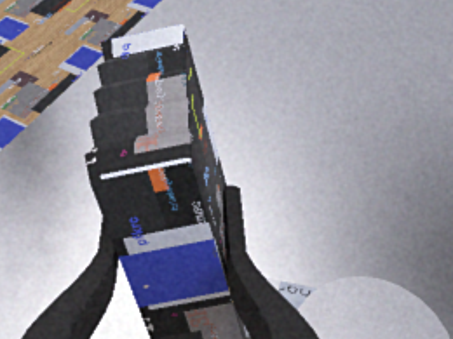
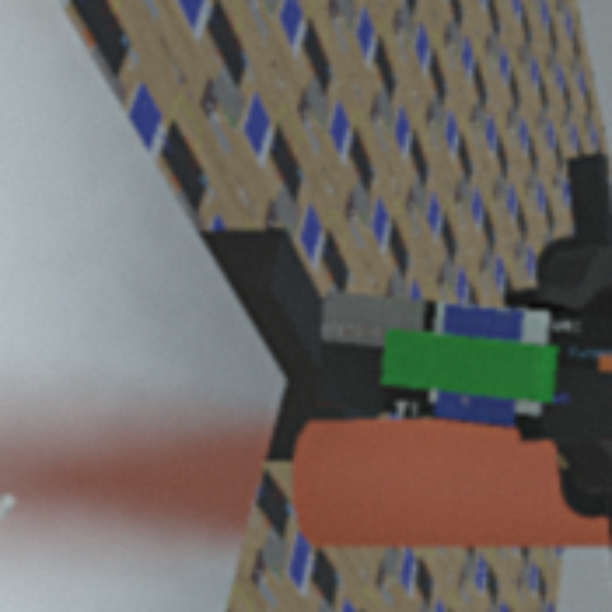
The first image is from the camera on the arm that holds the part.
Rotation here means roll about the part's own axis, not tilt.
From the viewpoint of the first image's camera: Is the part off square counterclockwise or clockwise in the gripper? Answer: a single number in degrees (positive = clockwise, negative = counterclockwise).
-13
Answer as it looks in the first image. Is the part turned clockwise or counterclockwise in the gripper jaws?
Counterclockwise
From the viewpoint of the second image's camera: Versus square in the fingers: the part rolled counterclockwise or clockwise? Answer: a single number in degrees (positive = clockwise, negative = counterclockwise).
13
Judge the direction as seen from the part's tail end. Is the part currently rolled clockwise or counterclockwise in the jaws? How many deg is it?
Counterclockwise, 13 degrees
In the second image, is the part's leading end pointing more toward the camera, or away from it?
Toward
